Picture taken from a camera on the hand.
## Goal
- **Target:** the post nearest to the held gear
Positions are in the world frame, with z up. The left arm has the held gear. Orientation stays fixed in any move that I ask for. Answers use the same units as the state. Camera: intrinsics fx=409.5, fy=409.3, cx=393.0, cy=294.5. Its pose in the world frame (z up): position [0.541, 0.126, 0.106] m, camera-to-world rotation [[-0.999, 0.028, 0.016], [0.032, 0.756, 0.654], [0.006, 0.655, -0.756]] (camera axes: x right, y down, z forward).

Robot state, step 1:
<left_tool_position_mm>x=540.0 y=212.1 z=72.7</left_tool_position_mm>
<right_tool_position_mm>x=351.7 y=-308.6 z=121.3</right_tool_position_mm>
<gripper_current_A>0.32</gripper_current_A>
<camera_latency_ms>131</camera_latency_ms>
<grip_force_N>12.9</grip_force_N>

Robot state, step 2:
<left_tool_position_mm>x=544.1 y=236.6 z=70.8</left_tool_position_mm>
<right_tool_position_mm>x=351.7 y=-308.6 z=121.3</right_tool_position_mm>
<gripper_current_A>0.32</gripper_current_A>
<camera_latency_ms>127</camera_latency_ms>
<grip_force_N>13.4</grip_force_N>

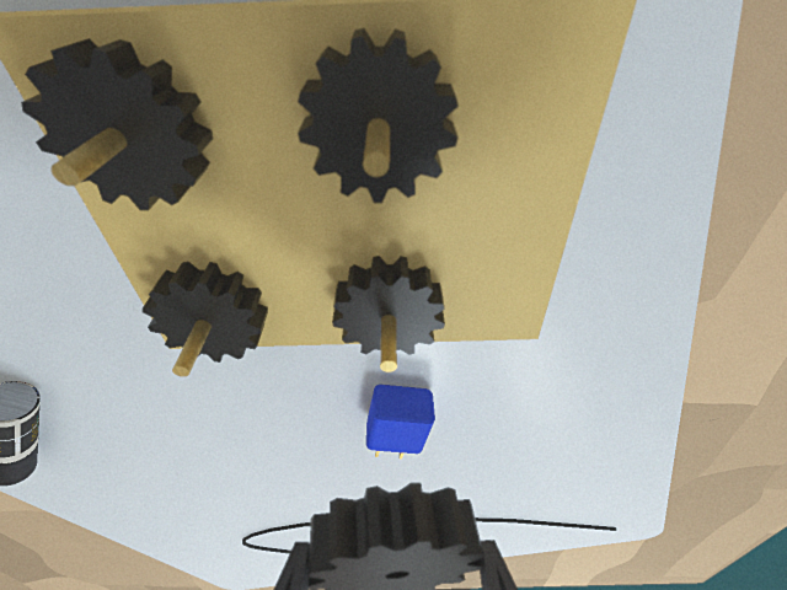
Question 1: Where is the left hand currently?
x=544.1 y=236.6 z=70.8
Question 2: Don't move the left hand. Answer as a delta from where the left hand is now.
x=0.0 y=0.0 z=0.0
